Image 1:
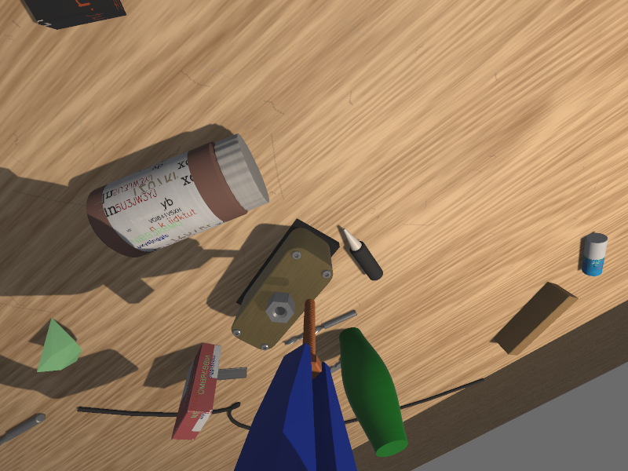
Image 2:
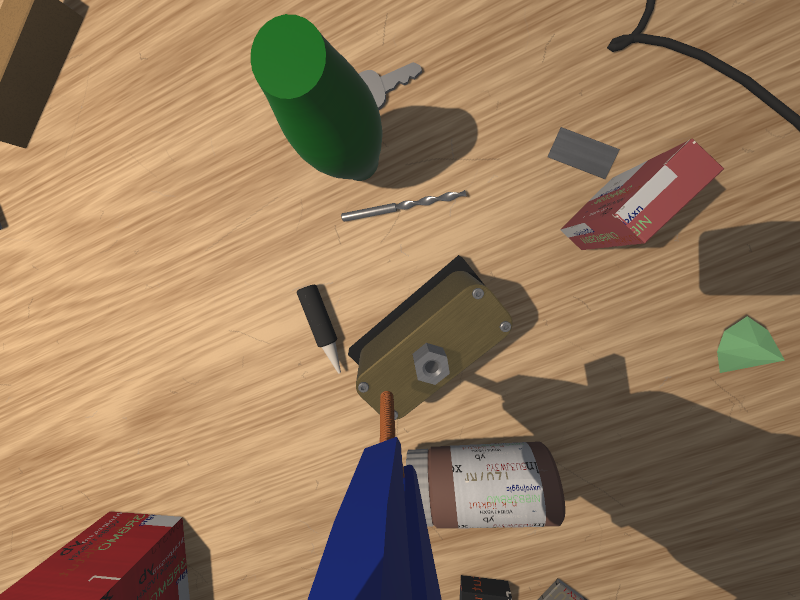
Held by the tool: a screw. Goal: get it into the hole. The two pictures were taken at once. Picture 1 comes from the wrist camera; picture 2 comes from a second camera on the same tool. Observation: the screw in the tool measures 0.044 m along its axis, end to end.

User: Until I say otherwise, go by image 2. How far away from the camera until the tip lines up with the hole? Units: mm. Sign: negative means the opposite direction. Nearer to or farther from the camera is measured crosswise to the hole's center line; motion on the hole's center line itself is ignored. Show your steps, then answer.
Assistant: Image 2: tip at [386, 396], hole at [432, 368]
Image 1: tip at [309, 302], hole at [279, 312]
Let g be the gap along the axis, d the offset away from image 2's camera, and s the offset to the right in image 2
s ≈ -22.3 mm
In image 2 it looks 5.9 mm out along the axis: 0.49 g + 0.86 d + 0.13 s = 5.9
In image 1 it looks -7.8 mm out along the axis: 0.64 g - 0.64 d + 0.43 s = -7.8
Solving: g = 8.3 mm, d = 5.5 mm
=> -5.5
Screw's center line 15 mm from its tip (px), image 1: [309, 321]
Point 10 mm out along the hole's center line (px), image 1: [277, 324]
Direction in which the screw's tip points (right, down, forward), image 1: [0.00, -0.38, 0.93]
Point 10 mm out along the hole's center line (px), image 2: [435, 379]
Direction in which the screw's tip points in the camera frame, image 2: [-0.05, -0.28, 0.96]
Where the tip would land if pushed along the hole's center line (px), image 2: [386, 386]
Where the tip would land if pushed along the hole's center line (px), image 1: [310, 294]
